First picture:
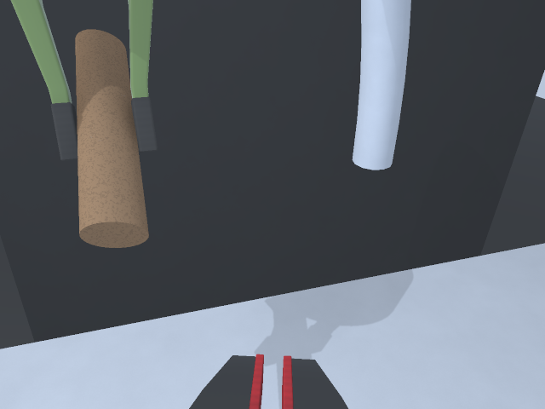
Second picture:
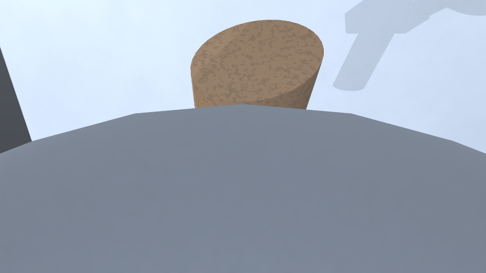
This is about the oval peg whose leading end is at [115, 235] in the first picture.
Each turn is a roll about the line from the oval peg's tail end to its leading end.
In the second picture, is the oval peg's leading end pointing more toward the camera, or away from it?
Away
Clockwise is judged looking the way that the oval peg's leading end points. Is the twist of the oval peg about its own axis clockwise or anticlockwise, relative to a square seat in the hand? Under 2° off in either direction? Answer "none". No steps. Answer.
Anticlockwise
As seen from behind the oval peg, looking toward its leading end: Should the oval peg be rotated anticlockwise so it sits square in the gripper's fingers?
No
